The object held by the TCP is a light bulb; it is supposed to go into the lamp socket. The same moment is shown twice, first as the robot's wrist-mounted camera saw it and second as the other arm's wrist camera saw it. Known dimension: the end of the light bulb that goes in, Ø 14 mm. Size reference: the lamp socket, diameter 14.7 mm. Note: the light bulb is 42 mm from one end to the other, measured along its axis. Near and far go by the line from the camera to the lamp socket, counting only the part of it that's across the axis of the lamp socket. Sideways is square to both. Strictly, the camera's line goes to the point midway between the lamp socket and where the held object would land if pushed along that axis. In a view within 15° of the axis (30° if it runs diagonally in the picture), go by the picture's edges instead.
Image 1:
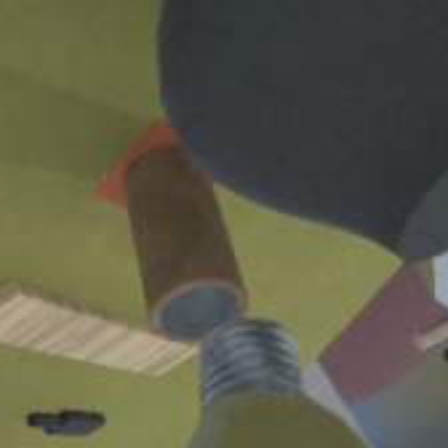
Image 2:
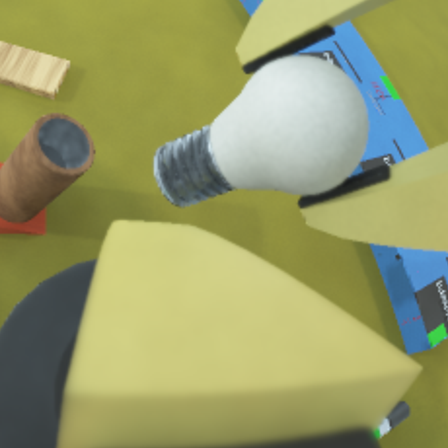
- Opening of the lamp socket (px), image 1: (200, 313)
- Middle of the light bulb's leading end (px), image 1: (248, 351)
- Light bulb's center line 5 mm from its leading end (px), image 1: (250, 376)
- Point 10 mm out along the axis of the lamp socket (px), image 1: (211, 358)
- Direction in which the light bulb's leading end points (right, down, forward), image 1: [0.02, -0.45, 0.89]
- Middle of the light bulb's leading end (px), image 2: (172, 176)
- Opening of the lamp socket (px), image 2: (64, 142)
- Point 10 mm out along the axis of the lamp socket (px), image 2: (82, 123)
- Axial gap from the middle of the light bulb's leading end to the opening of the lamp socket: 25.1 mm
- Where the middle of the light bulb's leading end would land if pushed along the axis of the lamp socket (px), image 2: (110, 217)
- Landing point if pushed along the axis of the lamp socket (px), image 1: (210, 225)
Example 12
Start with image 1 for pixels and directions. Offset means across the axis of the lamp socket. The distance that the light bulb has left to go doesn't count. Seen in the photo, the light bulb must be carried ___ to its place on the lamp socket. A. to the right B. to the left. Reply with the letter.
B
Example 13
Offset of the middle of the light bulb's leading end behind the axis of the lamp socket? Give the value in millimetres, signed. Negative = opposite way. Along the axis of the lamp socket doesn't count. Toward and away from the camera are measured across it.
-21.5
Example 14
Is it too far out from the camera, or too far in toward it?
Too far in toward the camera, 21.5 mm.
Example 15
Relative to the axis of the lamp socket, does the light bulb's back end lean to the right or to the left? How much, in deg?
Left, 8°
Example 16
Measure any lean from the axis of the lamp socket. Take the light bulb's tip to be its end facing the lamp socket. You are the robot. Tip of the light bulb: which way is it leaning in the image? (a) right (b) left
a
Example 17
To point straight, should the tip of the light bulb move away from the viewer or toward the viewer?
toward
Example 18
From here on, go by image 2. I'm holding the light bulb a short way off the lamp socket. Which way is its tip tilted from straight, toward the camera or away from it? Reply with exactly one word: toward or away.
toward
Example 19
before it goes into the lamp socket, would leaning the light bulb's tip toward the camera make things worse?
yes
